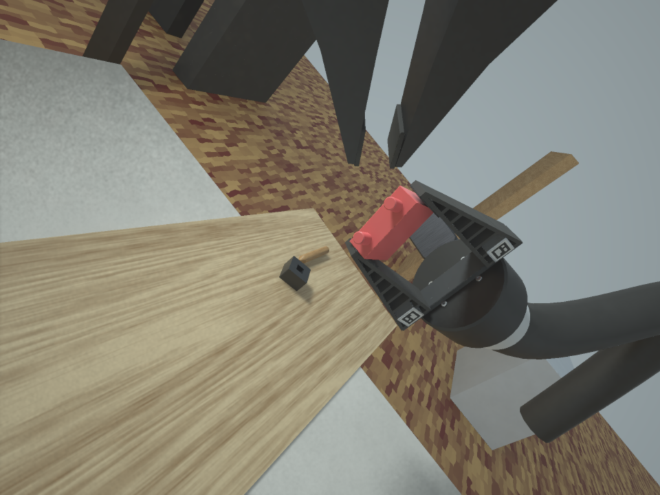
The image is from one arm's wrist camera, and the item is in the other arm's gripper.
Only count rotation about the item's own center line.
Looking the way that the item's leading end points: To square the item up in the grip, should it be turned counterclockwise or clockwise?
Counterclockwise

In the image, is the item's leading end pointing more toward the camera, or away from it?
Toward

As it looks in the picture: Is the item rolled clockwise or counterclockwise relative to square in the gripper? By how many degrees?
Counterclockwise, 5°

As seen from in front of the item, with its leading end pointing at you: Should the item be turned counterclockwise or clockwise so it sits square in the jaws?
Clockwise
